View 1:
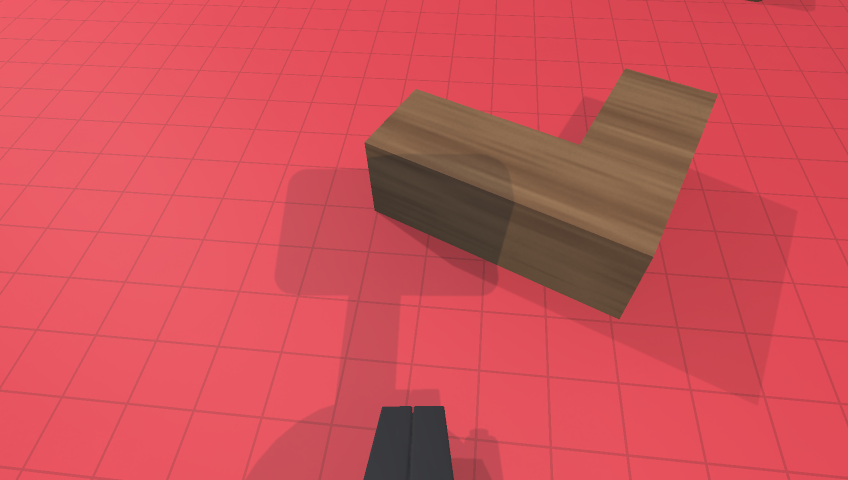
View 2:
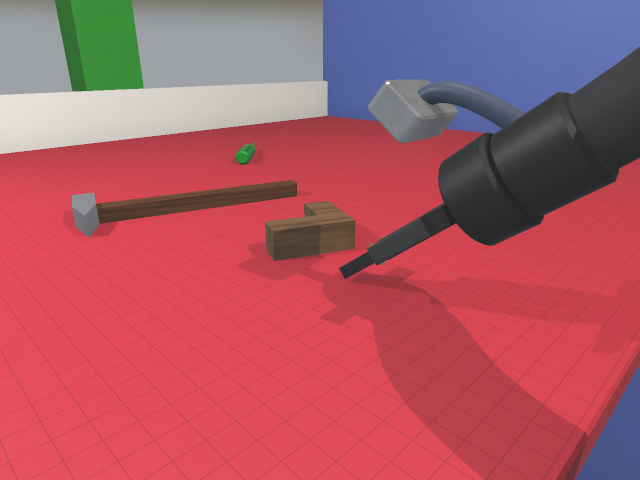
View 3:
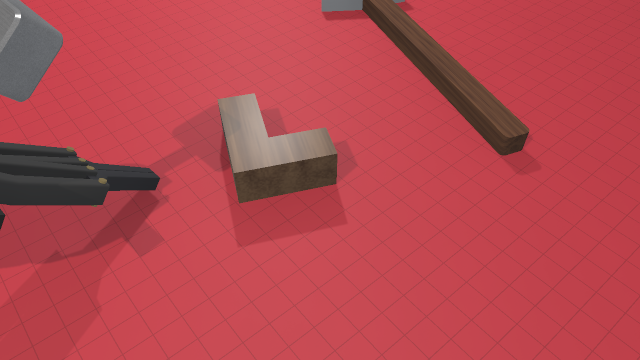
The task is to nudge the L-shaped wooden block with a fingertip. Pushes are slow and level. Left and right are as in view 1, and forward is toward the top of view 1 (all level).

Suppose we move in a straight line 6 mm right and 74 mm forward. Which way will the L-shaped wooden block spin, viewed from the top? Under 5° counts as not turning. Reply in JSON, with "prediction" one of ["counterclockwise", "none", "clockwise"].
{"prediction": "clockwise"}

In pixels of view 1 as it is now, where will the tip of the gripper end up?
(435, 195)

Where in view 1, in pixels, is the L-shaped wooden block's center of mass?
(555, 182)
